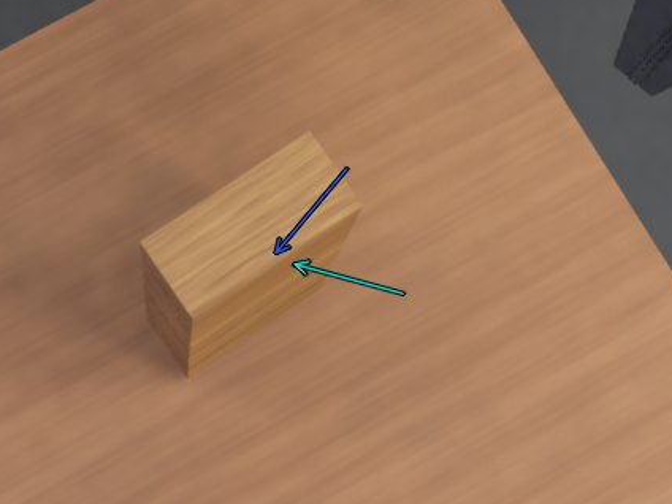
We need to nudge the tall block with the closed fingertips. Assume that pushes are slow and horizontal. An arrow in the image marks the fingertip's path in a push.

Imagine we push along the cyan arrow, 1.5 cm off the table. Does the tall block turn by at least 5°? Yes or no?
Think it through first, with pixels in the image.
The push goes from (403, 293) to (294, 264).
In the image, it goes mostly left.
The center of mass is at (241, 269). Projected to the push's height, it's at (234, 297).
The push's line passes above the center of mass.
Pushing left, above the center of mass, turns it counterclockwise.
Answer: Yes
